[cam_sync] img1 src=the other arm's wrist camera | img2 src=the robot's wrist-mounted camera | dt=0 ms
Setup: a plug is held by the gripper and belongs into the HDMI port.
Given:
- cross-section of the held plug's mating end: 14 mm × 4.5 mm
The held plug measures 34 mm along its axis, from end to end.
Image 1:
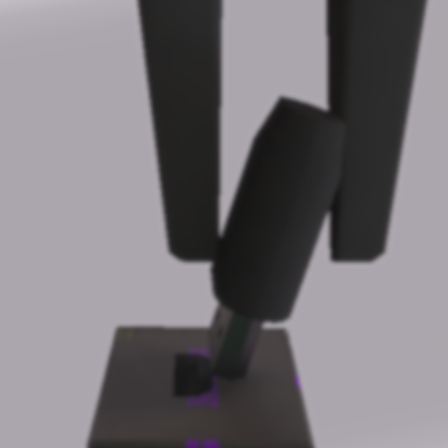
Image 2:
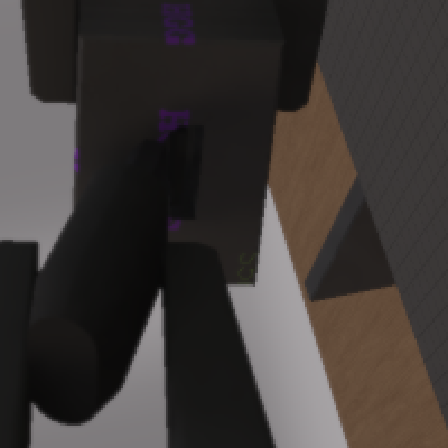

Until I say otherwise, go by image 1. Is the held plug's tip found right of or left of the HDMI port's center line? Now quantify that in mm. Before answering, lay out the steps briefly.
Leading end at (225, 358), HDMI port at (192, 374)
Gap along the axis ≈ 1.9 mm
Pushed straight in, it lands at (225, 372)
Its miss has a component of 32.3 px right
Scale that way ≈ 7.75 px/mm
Offset = 32.3 / 7.75 = 4.2 mm
=> Right, 4.2 mm
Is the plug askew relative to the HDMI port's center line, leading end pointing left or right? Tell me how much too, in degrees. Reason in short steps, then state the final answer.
Leading end at (225, 358)
30 mm back along its center line: (301, 138)
If it were straight, that would be at (229, 127)
The difference has a component of 72.2 px right
At about 8.23 px/mm, that's 72.2 / 8.23 = 8.8 mm
Its back end leans asin(8.8 / 30) = 17° that way, so its leading end points left
=> Left, 17°
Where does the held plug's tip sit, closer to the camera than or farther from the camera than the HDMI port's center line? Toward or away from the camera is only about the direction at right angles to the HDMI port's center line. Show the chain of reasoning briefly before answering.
Image 1: leading end at (225, 358), HDMI port at (192, 374)
Image 2: leading end at (147, 185), HDMI port at (180, 173)
Let g be the gap along the axis, d the offset away from image 1's camera, and s the offset to the right in image 1
s ≈ 4.2 mm
In image 1 it looks 2.0 mm out along the axis: 0.92 g + 0.38 d - 0.01 s = 2.0
In image 2 it looks 1.1 mm out along the axis: 0.58 g + 0.8 d - 0.13 s = 1.1
Solving: g = 2.0 mm, d = 0.6 mm
=> Farther
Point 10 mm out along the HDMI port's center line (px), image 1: (193, 300)
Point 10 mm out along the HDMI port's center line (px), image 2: (185, 222)
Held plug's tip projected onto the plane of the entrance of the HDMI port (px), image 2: (147, 176)
